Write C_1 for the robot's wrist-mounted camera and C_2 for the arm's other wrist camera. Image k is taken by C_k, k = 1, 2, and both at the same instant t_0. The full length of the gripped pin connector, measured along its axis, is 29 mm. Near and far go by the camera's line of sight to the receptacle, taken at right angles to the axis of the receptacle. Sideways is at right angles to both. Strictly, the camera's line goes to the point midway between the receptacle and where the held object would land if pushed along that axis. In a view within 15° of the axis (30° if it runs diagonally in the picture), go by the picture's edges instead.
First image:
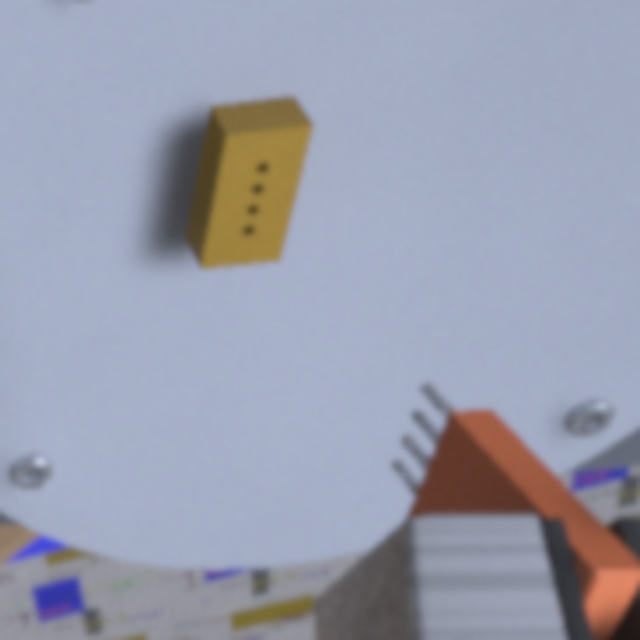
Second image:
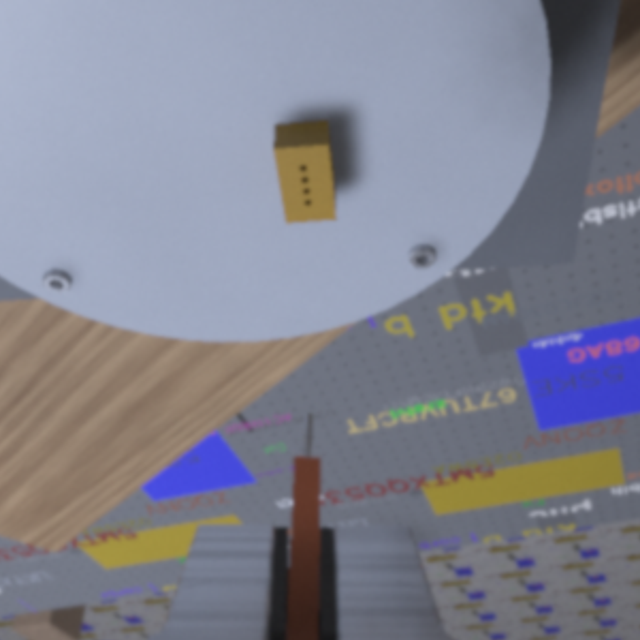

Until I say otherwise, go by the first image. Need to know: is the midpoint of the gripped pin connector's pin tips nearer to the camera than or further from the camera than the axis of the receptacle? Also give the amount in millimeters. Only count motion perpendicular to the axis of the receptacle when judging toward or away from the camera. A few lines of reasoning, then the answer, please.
The first image: tip at (411, 426), receptacle at (254, 200)
The second image: tip at (308, 427), receptacle at (306, 186)
Let g be the gap along the axis, d the offset away from the first image's camera, and s the offset to the right in the first image
s ≈ 2.1 mm
In the first image it looks 24.1 mm out along the axis: 0.6 g + 0.8 d - 0.01 s = 24.1
In the second image it looks 32.8 mm out along the axis: 0.66 g - 0.58 d + 0.48 s = 32.8
Solving: g = 45.0 mm, d = -3.6 mm
Final answer: nearer, 3.6 mm

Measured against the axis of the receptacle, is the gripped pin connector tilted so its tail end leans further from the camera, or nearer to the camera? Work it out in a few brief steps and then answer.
Tip at (411, 426)
10 mm back along its center line: (464, 488)
If it were straight, that would be at (455, 502)
The difference has a component of 7.7 px nearer to the camera
At about 7.95 px/mm, that's 7.7 / 7.95 = 1.0 mm
Its tail end leans asin(1.0 / 10) = 6° that way, so its tip points further from the camera
Final answer: nearer

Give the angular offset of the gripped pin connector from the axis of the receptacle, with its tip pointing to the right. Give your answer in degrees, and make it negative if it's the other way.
-6

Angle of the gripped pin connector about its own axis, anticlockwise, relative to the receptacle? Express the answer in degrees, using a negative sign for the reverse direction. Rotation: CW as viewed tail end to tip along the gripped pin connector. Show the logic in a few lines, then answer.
Across its tip, its midline runs from (395, 468) to (428, 383)
Matched to the receptacle, that would run from (400, 467) to (422, 383)
So it's rolled about 6° clockwise
Final answer: -6
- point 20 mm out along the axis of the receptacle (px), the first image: (312, 304)
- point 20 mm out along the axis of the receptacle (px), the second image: (305, 272)
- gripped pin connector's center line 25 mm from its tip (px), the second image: (303, 615)
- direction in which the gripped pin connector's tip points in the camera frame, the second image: [0.02, -0.84, 0.55]
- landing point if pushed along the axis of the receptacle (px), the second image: (310, 204)
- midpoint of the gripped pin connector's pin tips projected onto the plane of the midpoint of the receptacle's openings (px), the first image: (259, 165)

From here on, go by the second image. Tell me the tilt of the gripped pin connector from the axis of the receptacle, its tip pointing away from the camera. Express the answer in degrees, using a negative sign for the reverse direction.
-8

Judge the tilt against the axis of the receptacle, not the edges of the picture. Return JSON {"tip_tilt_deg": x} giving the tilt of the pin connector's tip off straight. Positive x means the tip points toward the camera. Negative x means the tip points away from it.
{"tip_tilt_deg": 8}
